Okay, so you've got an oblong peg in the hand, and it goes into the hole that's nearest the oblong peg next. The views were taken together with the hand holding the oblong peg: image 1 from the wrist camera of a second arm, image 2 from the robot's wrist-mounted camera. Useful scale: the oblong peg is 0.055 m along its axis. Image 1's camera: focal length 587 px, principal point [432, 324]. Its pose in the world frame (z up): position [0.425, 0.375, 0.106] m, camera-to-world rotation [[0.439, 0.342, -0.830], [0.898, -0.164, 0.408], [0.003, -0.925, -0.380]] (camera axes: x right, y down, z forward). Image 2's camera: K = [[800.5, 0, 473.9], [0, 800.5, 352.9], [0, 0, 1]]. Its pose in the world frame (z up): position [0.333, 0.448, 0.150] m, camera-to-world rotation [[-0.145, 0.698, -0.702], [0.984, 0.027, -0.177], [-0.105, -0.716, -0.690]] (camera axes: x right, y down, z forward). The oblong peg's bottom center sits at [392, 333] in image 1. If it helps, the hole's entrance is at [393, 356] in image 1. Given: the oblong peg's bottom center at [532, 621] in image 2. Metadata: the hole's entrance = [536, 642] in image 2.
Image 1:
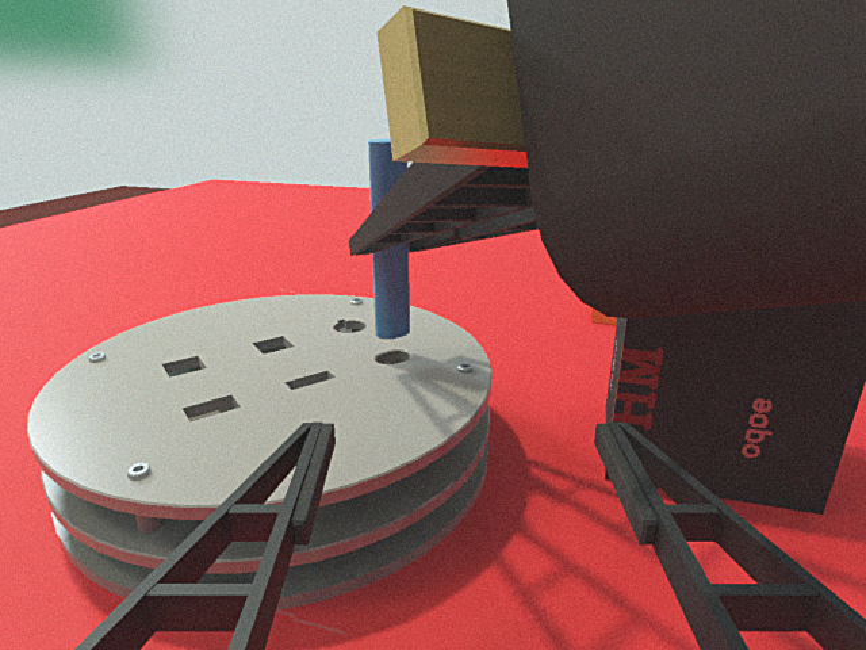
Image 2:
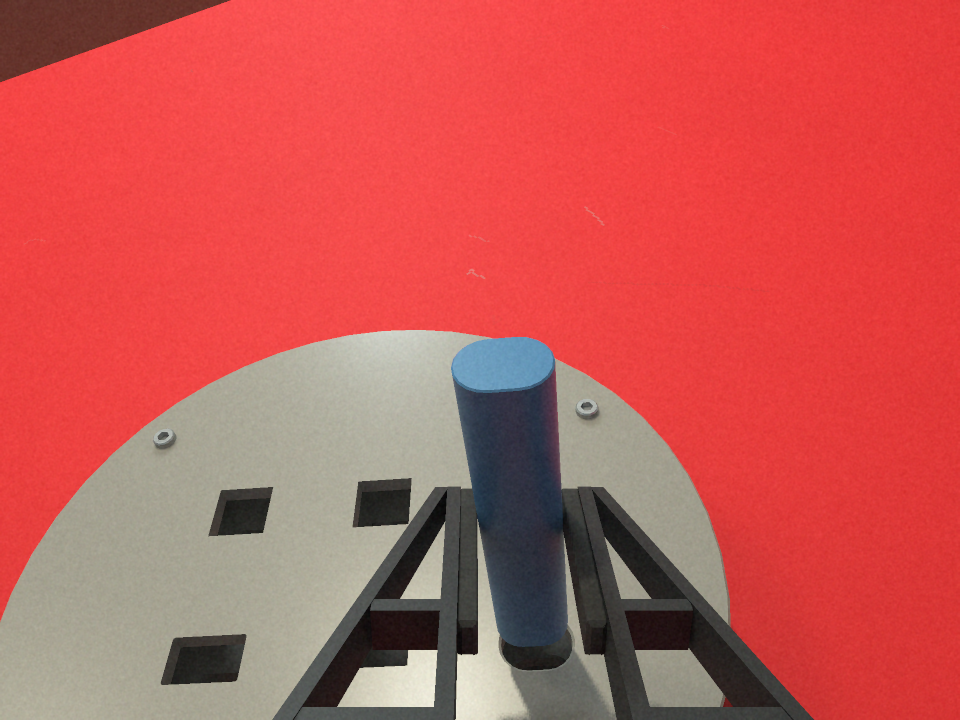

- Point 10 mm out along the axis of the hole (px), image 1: [392, 326]
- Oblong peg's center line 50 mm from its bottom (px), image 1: [388, 160]
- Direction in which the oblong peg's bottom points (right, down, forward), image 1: [0.00, 0.93, 0.38]
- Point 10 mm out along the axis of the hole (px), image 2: [533, 611]
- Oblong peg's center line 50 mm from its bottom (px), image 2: [506, 397]
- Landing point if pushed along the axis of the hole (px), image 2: [534, 646]
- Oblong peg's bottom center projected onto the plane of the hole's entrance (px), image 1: [393, 357]
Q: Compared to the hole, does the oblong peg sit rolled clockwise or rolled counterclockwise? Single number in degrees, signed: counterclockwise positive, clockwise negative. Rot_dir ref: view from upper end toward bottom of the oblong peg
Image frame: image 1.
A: 0.0
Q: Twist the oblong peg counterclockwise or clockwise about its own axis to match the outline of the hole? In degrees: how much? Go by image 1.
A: 0.0°
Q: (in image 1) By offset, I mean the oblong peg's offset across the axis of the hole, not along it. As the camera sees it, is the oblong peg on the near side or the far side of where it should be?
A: the near side
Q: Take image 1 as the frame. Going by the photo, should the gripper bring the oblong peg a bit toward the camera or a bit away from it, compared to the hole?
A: A bit away from the camera, 1 mm.
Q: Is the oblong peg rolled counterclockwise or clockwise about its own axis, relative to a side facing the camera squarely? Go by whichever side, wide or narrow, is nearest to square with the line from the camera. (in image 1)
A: Counterclockwise
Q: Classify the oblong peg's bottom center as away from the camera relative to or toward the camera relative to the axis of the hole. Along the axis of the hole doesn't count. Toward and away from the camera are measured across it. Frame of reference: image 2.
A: Toward
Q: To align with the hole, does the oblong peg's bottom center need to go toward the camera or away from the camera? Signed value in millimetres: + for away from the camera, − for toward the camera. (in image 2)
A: 1
